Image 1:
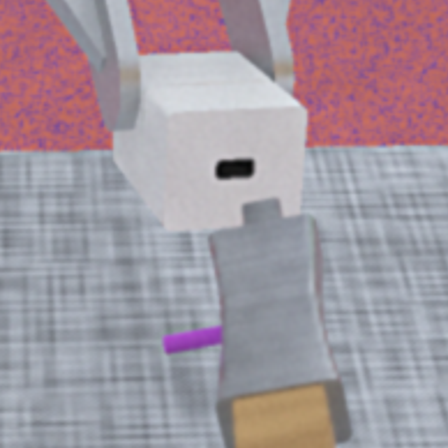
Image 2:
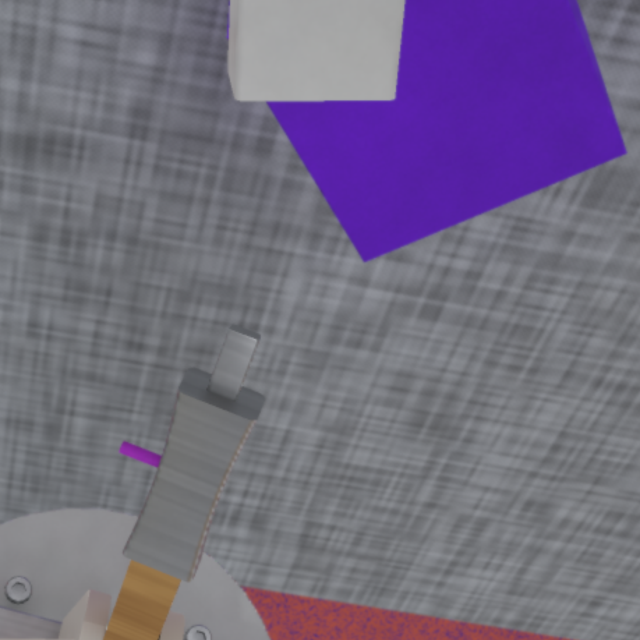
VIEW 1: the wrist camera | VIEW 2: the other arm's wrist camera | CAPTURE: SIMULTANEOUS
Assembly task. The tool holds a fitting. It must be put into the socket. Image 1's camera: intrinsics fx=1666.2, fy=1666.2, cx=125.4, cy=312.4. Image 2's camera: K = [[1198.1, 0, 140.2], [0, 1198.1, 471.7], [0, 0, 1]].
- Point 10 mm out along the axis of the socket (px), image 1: [263, 198]
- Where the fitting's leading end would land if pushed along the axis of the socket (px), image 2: [255, 96]
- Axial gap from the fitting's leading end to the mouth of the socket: 26 mm
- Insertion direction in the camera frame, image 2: [-0.01, -0.85, -0.52]
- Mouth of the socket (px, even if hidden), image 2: [307, 83]
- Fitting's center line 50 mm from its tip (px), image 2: [134, 629]
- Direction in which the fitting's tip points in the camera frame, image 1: [0.02, -0.52, 0.86]
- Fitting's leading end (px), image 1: [261, 206]
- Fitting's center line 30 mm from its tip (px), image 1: [279, 381]
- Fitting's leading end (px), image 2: [245, 331]
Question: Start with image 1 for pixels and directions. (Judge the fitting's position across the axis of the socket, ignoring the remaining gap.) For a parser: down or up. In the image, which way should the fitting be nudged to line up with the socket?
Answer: down
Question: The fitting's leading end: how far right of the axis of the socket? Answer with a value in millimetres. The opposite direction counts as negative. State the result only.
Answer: -6
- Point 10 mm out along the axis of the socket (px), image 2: [301, 177]
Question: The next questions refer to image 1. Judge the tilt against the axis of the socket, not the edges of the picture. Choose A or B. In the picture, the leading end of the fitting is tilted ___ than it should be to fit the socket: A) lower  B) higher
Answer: B
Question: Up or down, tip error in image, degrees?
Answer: Up 7°
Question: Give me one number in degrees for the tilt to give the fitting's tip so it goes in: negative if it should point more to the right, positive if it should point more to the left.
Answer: +15°
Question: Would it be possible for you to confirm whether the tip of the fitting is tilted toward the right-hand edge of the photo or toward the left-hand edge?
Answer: It is tilted toward the right-hand edge.
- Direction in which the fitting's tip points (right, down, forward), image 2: [0.25, -0.75, -0.62]
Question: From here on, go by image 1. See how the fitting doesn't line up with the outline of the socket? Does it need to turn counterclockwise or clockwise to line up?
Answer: clockwise
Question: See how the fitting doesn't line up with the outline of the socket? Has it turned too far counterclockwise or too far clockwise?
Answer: counterclockwise
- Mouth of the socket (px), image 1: [235, 169]
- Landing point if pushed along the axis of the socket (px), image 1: [186, 126]
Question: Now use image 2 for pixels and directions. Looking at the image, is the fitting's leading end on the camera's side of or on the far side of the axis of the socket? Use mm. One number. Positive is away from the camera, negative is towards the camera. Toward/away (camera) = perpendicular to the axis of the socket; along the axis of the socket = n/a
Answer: -6
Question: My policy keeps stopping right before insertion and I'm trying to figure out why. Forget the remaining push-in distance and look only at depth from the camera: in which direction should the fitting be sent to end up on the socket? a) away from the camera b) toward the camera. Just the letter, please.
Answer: a
